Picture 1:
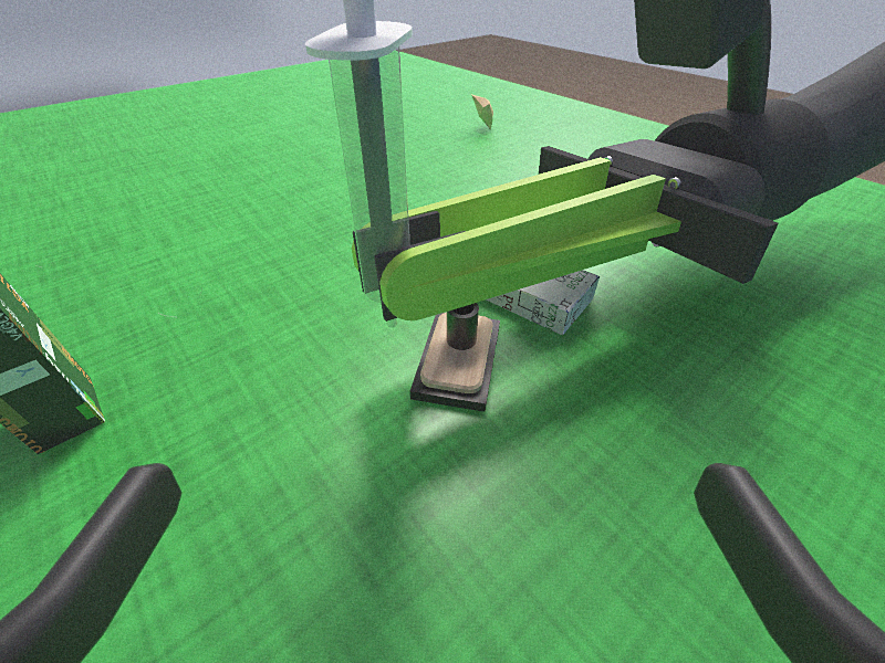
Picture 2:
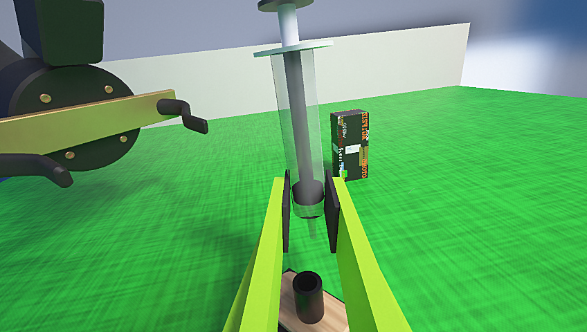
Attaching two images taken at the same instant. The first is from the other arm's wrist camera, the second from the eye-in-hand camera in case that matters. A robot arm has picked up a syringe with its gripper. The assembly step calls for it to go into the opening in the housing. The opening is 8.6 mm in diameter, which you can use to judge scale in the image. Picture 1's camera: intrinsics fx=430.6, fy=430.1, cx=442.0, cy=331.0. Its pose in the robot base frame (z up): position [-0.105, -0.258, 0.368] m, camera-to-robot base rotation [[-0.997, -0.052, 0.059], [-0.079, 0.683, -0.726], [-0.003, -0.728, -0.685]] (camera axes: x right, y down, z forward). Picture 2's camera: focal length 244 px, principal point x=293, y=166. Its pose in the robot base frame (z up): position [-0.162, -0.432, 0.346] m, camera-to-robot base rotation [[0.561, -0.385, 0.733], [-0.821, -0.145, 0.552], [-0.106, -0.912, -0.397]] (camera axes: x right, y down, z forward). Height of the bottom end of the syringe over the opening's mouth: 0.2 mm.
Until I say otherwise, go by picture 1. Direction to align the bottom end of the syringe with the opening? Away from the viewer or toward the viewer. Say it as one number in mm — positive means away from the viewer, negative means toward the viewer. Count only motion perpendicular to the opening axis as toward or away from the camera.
8.5
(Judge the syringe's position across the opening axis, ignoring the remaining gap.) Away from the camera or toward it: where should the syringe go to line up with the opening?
Away from it
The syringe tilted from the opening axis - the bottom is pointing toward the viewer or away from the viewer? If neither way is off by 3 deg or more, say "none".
none
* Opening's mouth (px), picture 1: x=462, y=307
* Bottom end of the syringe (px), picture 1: x=391, y=324
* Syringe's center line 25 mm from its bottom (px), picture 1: x=386, y=269
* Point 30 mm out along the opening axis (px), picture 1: x=465, y=240
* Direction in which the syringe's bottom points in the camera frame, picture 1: [-0.01, 0.72, 0.70]
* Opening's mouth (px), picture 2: x=307, y=282
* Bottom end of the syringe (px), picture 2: x=313, y=236
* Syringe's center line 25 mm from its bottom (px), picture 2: x=308, y=195
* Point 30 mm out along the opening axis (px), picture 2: x=300, y=224
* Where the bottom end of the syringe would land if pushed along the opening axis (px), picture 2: x=313, y=237
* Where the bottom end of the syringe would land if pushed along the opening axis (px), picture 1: x=392, y=324
